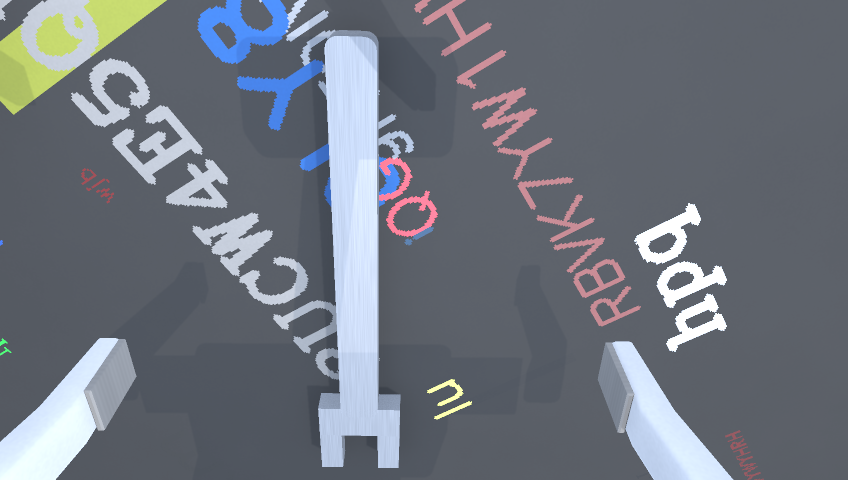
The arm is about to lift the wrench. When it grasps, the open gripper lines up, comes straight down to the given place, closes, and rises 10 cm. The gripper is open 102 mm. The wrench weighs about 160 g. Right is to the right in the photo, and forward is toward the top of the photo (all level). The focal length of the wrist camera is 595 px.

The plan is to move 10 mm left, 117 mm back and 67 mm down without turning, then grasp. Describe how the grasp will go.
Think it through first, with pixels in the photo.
Open fingertips: [244, 468] and [492, 469]
Their height above the table: 2 mm
Way in: clear.
Between the pads: nothing. They close 2 mm to the side of it.
Answer: The fingers miss it, and close on air.
